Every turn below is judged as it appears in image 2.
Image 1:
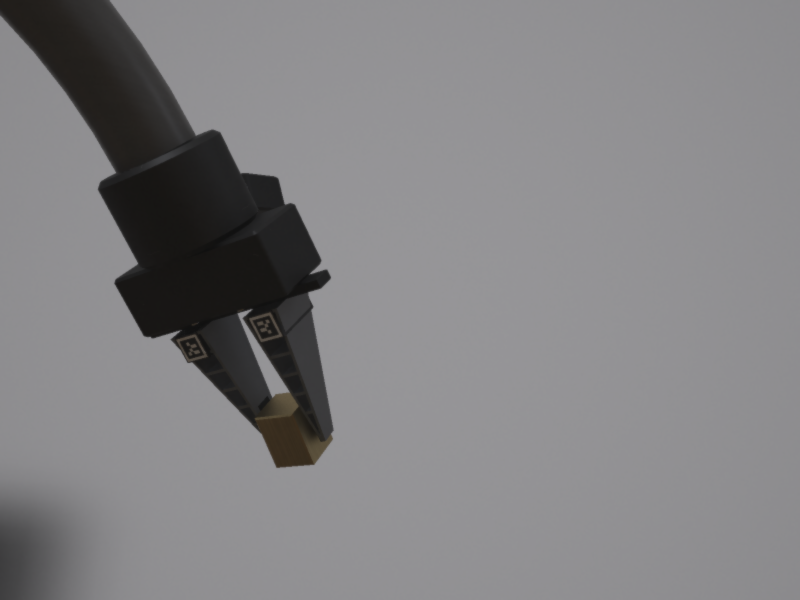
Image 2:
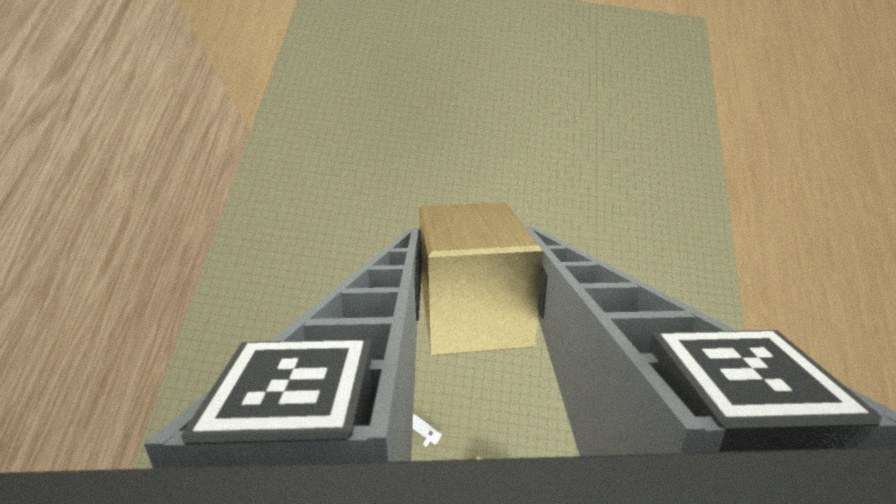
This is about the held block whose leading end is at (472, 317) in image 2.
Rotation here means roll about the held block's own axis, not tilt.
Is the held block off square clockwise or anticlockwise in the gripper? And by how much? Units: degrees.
Anticlockwise, 5 deg
